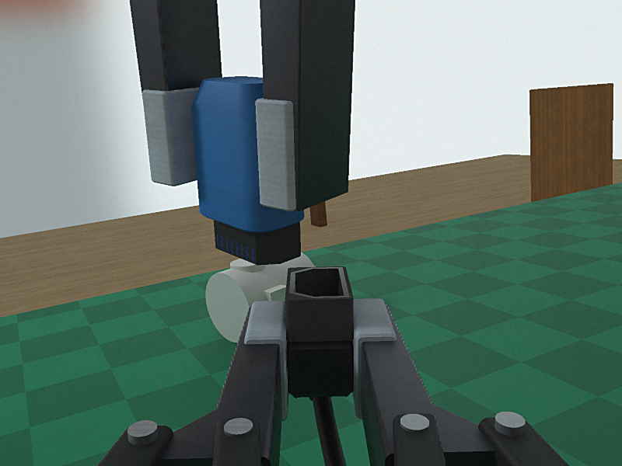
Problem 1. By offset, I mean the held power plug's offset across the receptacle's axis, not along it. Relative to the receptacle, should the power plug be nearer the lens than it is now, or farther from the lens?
Nearer
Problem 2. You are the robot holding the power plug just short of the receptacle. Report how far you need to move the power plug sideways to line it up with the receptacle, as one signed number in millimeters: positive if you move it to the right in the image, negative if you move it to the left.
+15.5 mm
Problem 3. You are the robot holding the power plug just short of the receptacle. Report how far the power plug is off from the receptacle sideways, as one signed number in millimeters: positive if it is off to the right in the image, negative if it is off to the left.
-15.5 mm
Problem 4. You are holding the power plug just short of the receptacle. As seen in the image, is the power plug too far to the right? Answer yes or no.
No
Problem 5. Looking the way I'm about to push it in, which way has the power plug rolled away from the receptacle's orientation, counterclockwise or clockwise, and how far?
Counterclockwise, 44°.
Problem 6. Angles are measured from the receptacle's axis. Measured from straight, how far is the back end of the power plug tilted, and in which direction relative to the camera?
7°, toward the camera
